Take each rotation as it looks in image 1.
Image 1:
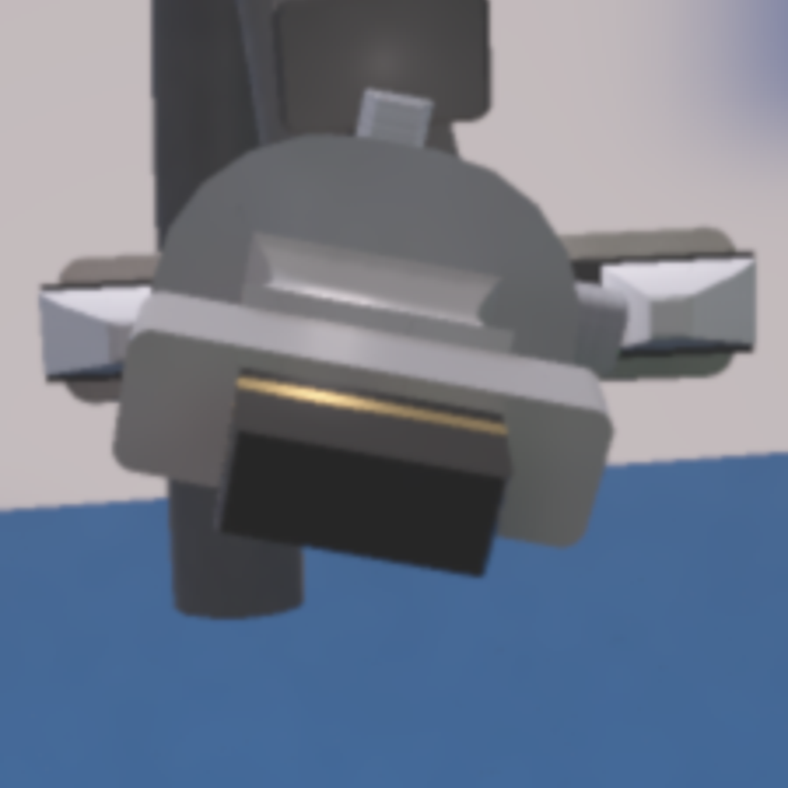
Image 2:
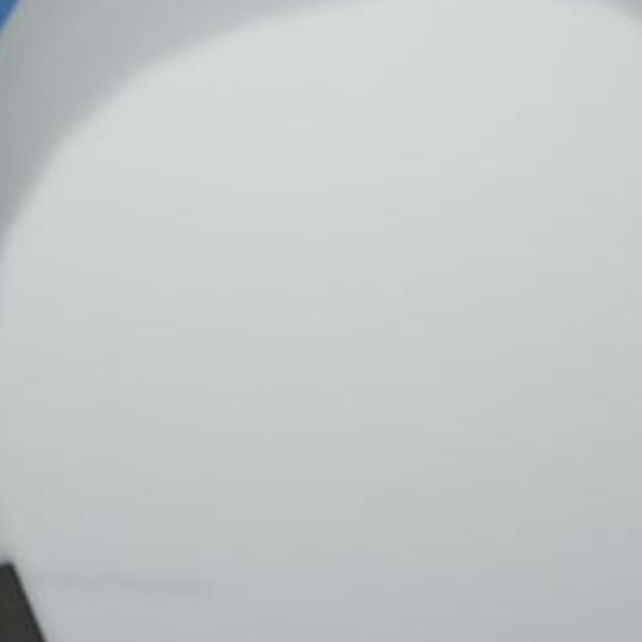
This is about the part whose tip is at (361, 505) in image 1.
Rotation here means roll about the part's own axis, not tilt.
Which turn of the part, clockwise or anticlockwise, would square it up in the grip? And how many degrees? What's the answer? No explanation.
anticlockwise, 13.5°
